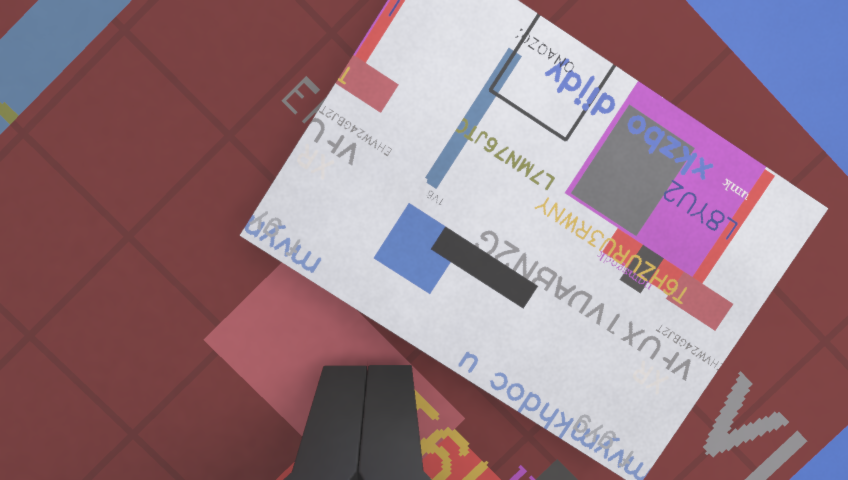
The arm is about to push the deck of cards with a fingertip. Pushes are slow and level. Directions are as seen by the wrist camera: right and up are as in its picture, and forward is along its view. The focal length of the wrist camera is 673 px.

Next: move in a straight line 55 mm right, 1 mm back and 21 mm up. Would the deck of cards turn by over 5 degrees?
Yes

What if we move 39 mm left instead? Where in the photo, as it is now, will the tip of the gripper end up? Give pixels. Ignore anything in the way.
(192, 396)

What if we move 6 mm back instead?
(366, 402)
